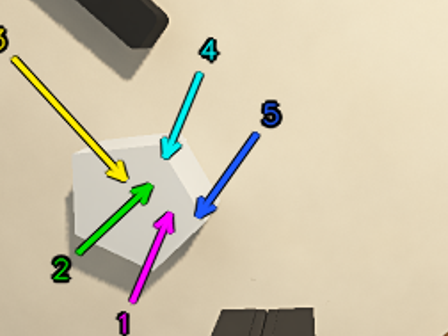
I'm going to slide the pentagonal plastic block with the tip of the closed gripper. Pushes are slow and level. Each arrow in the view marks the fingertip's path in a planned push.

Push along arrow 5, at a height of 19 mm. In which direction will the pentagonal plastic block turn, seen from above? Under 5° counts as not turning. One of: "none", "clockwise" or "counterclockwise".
clockwise
